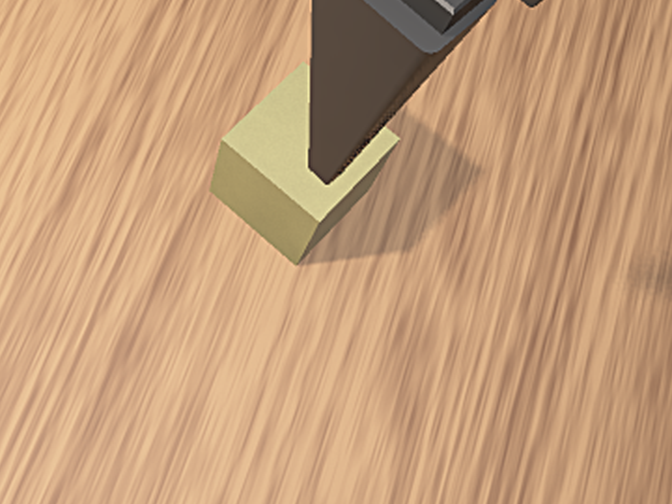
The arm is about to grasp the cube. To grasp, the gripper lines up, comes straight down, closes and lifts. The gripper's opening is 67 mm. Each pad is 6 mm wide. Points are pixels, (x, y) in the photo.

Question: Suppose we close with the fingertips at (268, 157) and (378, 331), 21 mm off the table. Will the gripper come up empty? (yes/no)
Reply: yes
